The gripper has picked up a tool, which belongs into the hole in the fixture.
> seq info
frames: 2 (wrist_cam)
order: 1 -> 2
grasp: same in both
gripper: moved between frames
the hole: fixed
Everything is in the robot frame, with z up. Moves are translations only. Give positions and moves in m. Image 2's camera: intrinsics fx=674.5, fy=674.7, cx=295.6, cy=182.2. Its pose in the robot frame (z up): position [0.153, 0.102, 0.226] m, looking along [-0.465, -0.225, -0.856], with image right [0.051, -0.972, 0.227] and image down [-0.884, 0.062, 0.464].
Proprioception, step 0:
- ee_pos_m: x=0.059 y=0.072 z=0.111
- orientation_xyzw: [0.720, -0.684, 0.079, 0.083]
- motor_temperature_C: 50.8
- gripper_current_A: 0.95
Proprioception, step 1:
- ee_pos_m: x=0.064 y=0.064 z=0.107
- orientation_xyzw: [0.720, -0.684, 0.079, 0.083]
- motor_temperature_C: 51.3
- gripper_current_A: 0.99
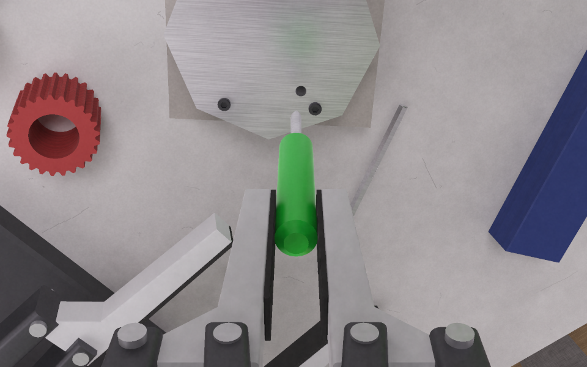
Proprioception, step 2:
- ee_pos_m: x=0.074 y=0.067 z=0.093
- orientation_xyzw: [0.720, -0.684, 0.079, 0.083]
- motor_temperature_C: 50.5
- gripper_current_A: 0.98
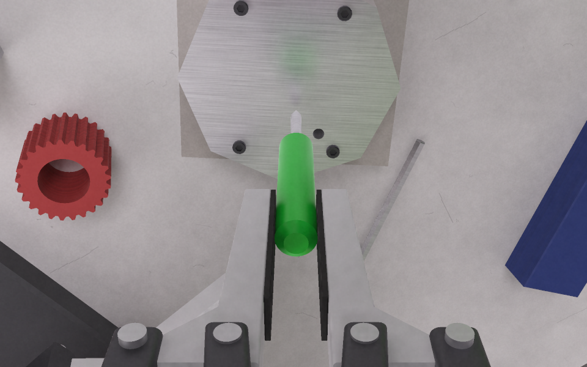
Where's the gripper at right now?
x=0.074 y=0.067 z=0.093
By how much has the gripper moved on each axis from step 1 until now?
x=0.010 y=0.003 z=-0.014
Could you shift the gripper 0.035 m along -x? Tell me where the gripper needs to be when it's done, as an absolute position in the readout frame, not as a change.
x=0.039 y=0.067 z=0.093
